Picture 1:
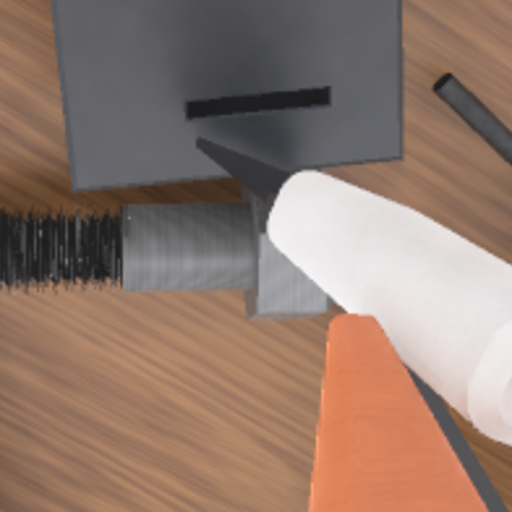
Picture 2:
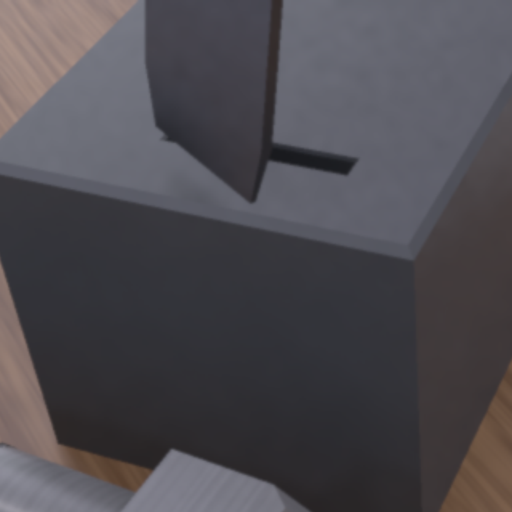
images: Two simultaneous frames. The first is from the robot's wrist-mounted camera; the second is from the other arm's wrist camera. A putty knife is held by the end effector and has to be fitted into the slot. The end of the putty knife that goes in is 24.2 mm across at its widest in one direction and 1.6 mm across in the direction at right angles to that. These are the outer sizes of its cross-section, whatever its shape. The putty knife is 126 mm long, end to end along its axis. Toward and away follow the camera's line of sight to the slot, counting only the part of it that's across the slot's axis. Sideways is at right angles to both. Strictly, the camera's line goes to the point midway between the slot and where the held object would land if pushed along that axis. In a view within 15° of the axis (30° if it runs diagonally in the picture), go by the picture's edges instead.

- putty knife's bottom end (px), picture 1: [248, 158]
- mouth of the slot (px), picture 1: [258, 104]
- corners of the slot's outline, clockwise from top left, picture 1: [186, 102], [329, 88], [329, 105], [187, 119]
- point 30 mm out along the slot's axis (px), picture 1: [283, 154]
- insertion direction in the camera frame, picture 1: [-0.02, -0.37, 0.93]
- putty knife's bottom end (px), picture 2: [204, 163]
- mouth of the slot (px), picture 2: [257, 149]
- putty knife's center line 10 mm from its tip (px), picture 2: [206, 88]
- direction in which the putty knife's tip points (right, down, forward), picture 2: [-0.11, 0.73, 0.68]
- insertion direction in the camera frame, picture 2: [0.06, 0.69, 0.73]
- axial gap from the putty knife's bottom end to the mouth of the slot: 3 mm
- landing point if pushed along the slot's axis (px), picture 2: [207, 185]
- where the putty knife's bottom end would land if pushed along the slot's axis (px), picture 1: [246, 153]
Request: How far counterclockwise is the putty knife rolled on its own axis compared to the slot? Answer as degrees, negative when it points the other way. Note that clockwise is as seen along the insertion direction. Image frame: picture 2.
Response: -29
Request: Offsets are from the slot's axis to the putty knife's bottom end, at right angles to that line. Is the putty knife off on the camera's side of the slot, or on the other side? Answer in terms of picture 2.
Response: the camera's side
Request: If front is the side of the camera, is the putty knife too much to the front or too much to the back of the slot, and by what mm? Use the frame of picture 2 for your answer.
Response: Too much to the front, 6 mm.
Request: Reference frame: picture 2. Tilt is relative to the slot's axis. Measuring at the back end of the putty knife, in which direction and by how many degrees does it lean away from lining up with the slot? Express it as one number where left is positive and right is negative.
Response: -10°
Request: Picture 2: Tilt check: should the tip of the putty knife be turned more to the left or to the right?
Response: right
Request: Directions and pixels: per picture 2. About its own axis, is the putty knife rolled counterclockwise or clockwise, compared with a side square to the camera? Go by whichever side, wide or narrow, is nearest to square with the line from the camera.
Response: counterclockwise
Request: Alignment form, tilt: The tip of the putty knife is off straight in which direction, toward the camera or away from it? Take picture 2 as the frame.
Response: The tip is off straight by 2° toward the camera.
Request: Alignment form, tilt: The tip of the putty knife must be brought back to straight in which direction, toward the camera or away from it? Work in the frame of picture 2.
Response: The tip must be brought back 2° away from the camera.
